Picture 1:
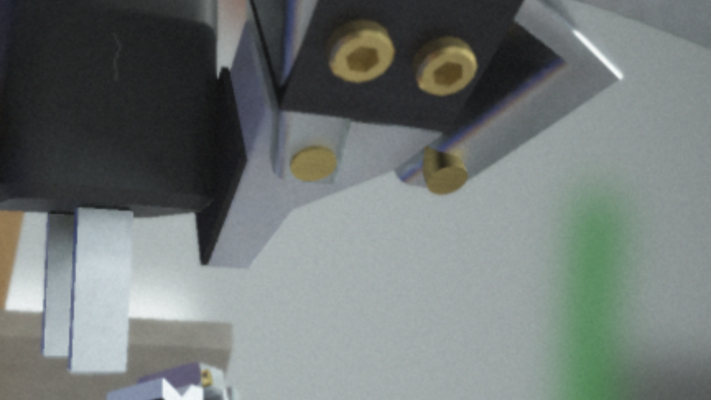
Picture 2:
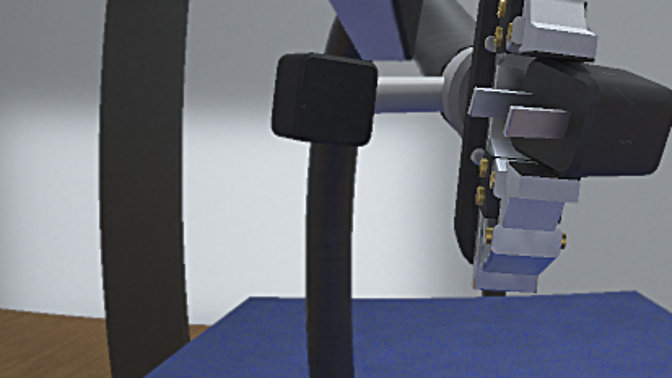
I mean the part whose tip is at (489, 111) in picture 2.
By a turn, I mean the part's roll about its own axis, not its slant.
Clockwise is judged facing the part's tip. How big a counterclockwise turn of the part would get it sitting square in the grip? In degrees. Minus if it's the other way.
+13
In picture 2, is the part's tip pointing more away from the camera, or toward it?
Toward
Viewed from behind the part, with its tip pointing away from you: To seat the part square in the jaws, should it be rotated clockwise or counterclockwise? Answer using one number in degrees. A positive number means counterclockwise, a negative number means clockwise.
-13
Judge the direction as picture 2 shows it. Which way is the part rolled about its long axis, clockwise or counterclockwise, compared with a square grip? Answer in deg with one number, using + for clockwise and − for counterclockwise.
+13
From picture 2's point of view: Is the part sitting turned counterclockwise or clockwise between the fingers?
Clockwise
